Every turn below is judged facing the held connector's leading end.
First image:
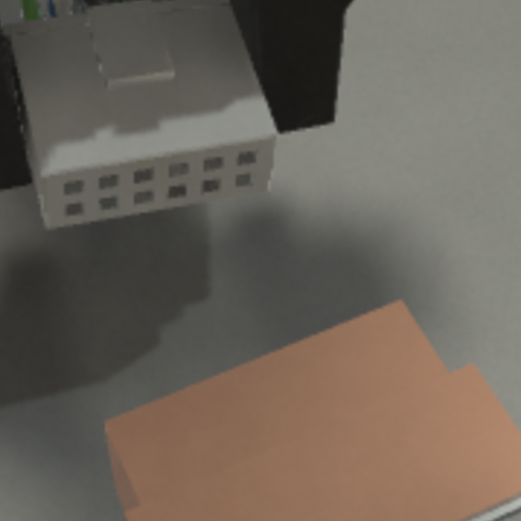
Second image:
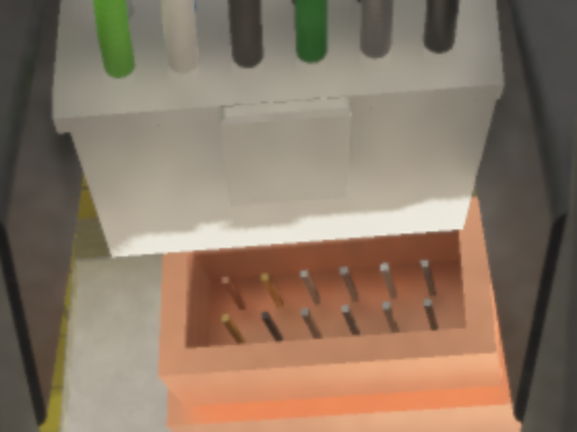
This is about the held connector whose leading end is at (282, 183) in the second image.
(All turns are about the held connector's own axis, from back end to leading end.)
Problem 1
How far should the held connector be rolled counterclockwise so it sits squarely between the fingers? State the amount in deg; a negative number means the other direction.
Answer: 4
